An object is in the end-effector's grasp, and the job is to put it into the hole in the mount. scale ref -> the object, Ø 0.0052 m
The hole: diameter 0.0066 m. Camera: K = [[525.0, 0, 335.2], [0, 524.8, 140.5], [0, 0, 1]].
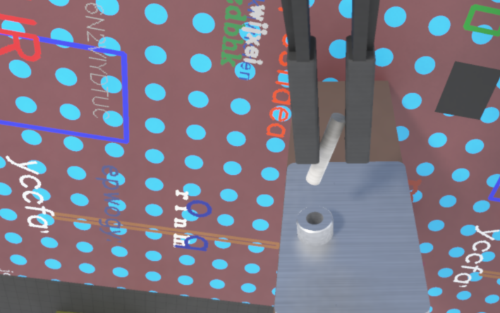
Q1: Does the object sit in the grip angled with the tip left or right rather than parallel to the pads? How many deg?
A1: 19.4° left

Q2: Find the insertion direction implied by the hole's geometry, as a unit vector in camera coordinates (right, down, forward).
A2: [0.01, 0.79, 0.61]

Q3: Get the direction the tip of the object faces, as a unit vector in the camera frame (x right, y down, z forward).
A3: [-0.33, 0.76, 0.56]

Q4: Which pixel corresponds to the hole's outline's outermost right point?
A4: [323, 217]

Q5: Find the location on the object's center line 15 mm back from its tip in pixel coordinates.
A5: [326, 147]

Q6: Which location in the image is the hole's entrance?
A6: [314, 218]

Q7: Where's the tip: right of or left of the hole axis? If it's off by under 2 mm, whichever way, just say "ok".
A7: ok

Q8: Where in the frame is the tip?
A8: [313, 179]

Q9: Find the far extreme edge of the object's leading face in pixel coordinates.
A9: [312, 174]

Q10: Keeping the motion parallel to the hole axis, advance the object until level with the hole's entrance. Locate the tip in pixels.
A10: [314, 219]

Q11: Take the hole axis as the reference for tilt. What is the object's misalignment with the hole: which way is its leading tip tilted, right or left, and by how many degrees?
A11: Left, 19.4 degrees

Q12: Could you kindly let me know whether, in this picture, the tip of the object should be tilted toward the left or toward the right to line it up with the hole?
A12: The tip should be tilted toward the right.

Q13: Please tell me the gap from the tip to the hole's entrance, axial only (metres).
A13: 0.0199

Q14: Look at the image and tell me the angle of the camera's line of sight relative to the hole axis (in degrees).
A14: 43.9

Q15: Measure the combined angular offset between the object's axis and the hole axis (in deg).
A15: 19.4
